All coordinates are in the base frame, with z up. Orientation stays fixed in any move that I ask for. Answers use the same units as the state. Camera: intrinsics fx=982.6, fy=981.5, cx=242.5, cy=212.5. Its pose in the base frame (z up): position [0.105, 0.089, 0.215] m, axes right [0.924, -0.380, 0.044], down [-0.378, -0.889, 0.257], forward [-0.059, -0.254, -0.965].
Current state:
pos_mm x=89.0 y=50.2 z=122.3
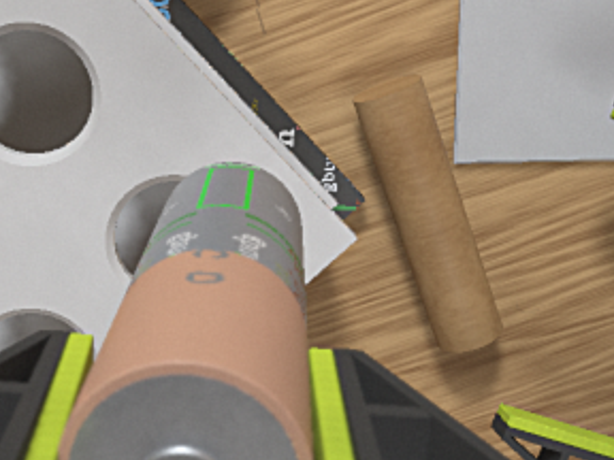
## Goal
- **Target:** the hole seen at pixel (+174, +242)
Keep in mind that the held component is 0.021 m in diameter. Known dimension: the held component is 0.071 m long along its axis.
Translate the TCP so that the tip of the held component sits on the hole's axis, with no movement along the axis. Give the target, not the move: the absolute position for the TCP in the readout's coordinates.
x=75.2 y=41.8 z=122.3
